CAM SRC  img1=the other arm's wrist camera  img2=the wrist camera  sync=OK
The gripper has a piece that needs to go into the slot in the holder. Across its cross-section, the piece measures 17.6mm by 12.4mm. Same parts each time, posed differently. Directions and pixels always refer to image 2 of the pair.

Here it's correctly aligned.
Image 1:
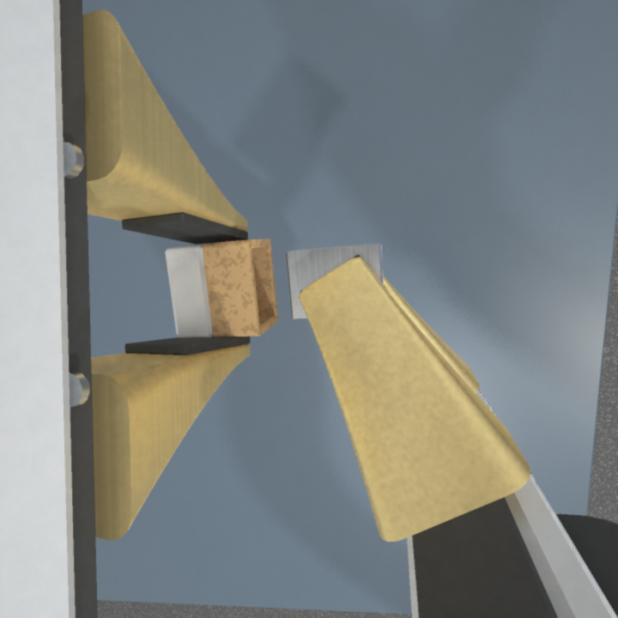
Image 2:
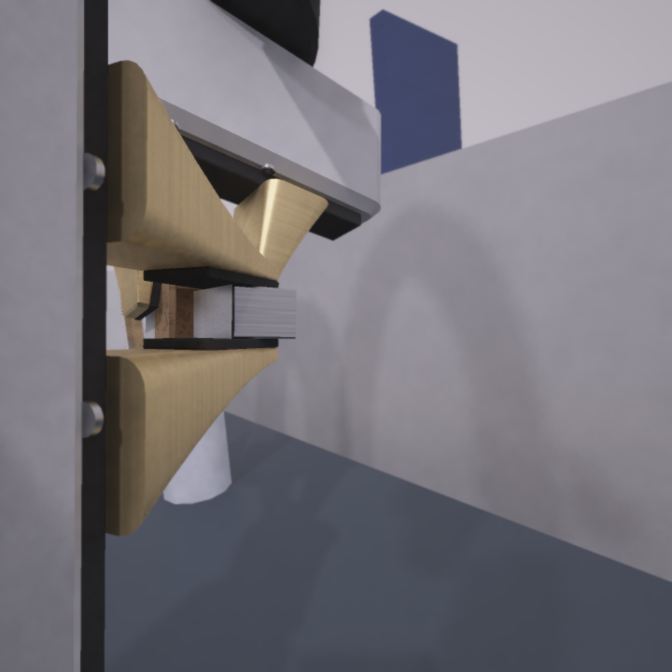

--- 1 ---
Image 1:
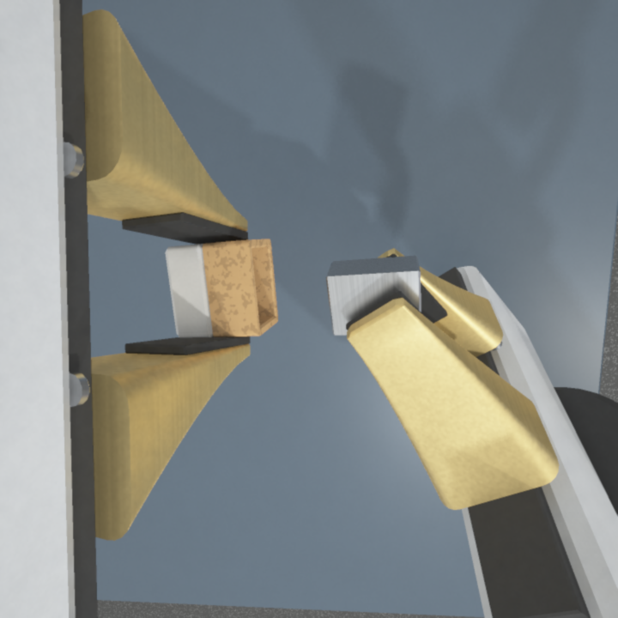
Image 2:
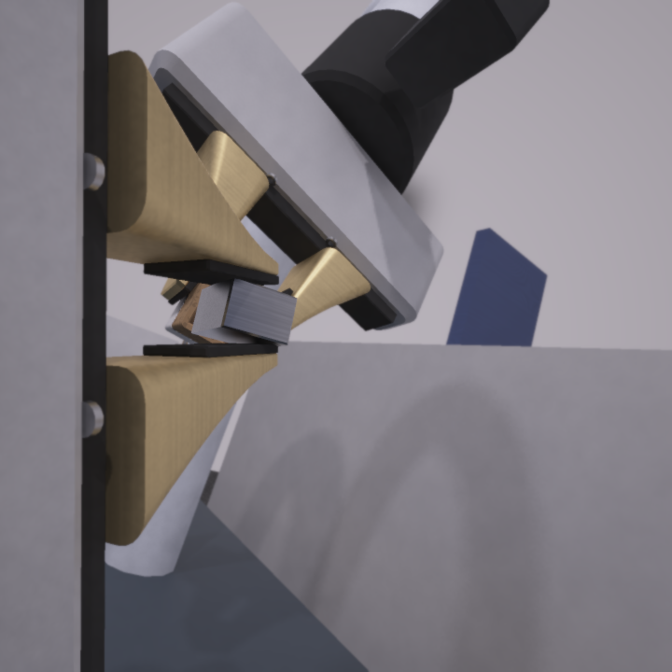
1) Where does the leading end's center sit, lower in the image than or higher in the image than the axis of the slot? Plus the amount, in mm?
0 mm
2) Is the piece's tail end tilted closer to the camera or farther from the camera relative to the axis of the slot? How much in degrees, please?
0.6° farther
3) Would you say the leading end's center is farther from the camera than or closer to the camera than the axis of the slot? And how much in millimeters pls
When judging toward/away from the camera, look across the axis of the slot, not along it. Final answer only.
8 mm closer
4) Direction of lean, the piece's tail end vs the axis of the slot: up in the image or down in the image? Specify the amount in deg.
0.6° up
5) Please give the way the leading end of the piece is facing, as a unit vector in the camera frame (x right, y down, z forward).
[-0.56, 0.06, 0.83]

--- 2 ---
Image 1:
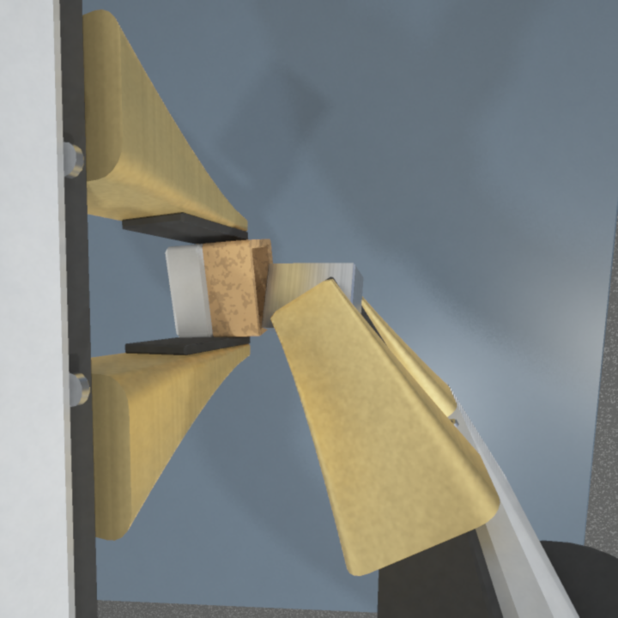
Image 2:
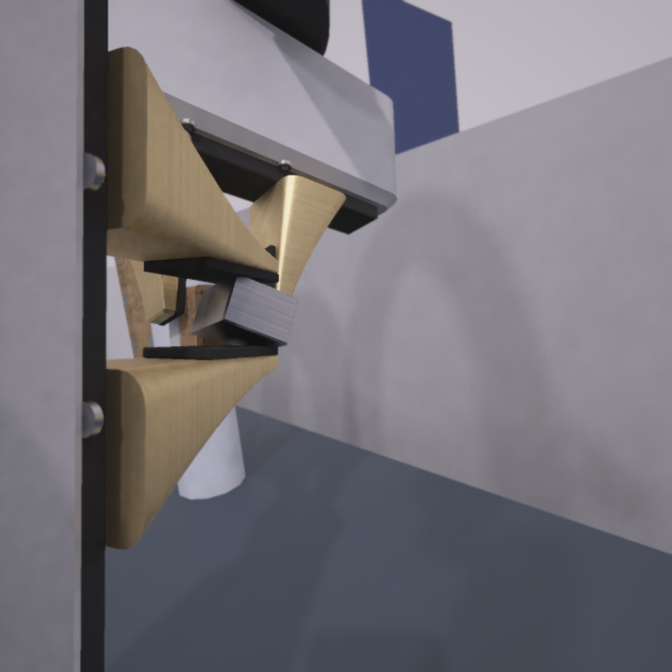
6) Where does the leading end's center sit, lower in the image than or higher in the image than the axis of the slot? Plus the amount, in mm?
1 mm lower
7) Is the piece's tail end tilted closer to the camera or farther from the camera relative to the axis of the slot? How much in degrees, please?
2.9° closer
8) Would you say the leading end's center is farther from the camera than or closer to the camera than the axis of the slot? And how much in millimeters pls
5 mm closer
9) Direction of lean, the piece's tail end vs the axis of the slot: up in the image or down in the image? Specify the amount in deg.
7.7° up
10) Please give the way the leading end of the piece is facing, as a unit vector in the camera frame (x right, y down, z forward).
[-0.58, 0.12, 0.81]

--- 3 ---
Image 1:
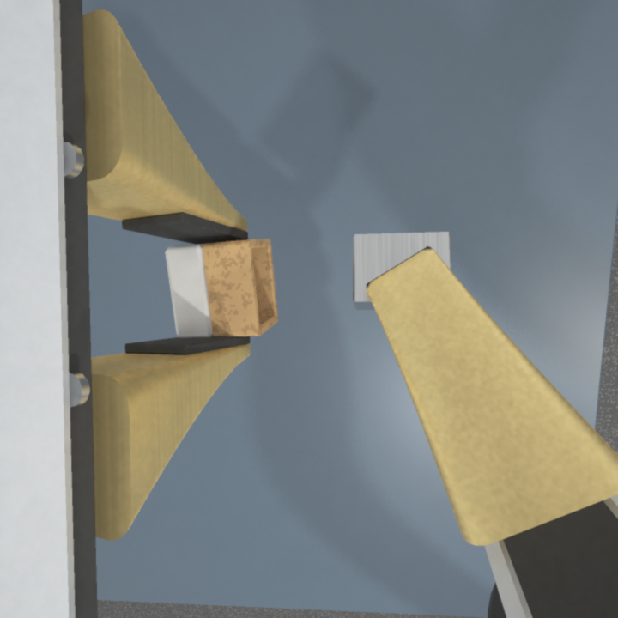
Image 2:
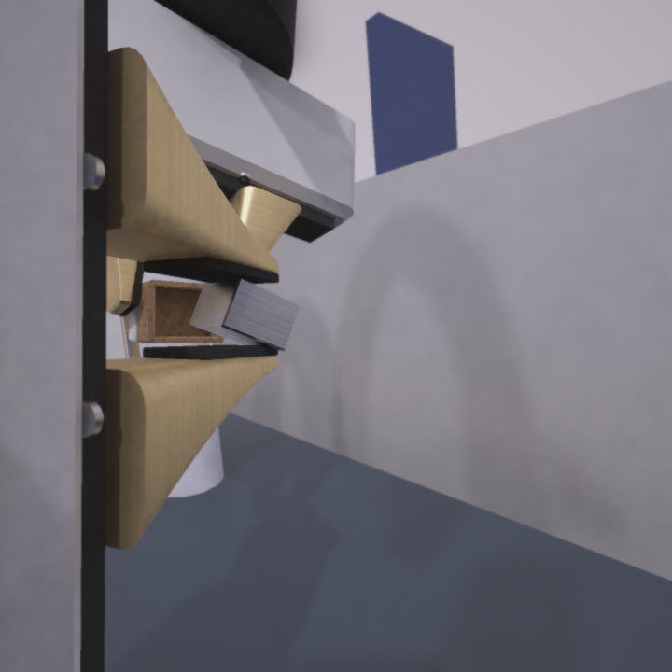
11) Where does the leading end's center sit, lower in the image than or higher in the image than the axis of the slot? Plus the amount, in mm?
1 mm lower
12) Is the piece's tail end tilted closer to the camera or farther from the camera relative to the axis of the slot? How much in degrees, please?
3.2° closer
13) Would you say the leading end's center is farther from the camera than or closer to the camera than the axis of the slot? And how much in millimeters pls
1 mm farther
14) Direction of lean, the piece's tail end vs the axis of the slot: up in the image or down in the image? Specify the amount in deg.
1.7° down
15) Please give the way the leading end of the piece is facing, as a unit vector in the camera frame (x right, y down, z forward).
[-0.58, -0.04, 0.81]
